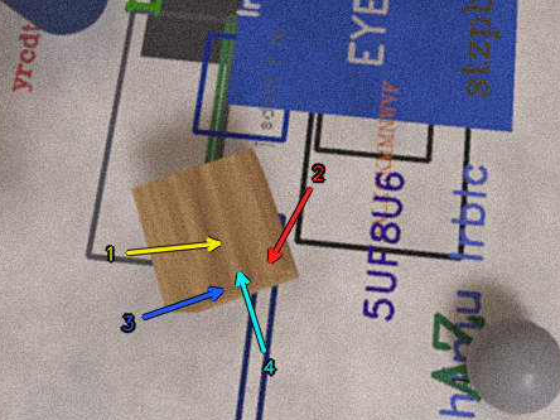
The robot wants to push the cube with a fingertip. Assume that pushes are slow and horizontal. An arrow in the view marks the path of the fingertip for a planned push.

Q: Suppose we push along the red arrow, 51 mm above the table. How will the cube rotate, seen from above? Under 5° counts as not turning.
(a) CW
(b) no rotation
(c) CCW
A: a

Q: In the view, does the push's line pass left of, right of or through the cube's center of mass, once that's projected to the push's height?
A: Right of it

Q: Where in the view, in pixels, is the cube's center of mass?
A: [222, 236]

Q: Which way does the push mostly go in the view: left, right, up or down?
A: down
